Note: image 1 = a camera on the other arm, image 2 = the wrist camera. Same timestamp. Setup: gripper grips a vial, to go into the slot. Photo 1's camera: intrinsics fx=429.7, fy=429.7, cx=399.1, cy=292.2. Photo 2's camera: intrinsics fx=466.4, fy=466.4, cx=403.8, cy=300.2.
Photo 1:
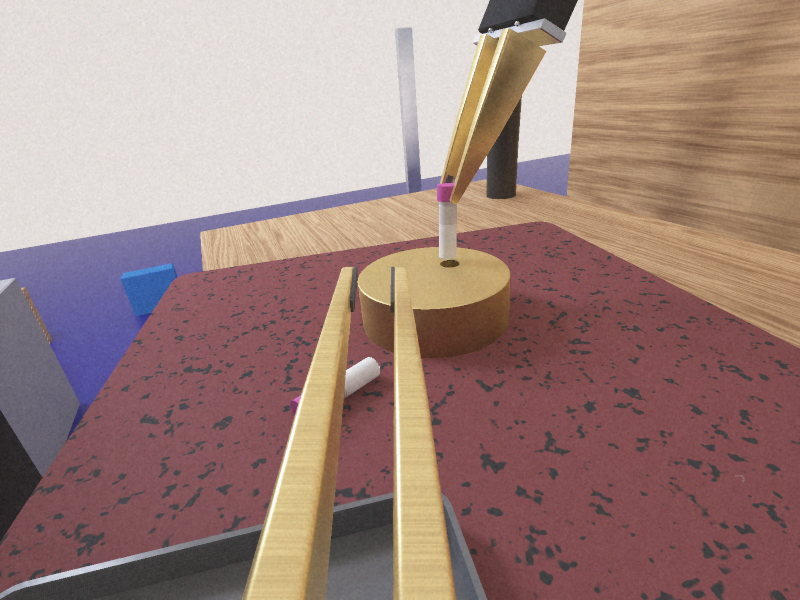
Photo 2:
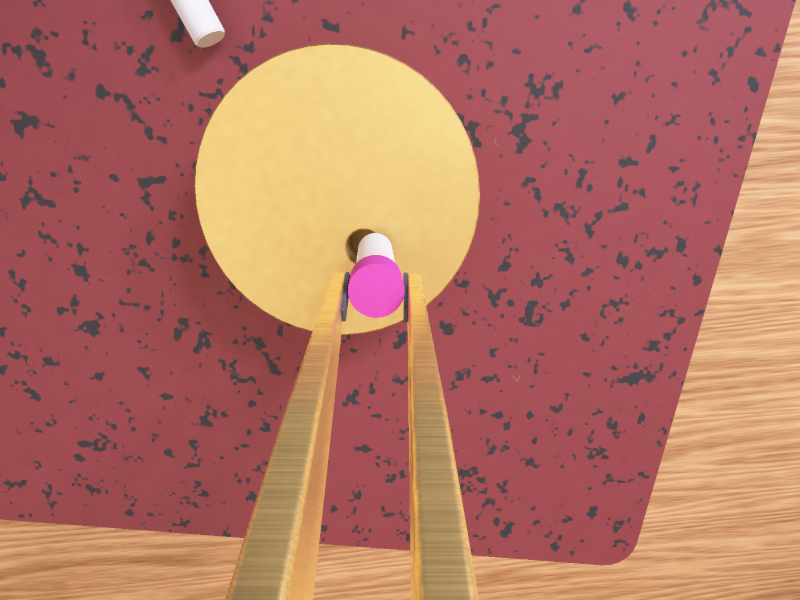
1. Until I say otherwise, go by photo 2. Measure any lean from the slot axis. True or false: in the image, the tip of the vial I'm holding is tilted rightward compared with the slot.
False
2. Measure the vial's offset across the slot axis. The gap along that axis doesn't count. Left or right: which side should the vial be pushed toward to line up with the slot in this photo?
left
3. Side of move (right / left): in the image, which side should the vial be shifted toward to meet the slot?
Left
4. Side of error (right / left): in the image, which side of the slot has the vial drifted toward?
Right
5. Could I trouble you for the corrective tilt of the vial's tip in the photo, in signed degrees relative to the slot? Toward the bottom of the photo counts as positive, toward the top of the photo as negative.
+3°
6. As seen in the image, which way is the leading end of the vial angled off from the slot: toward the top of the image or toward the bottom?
top
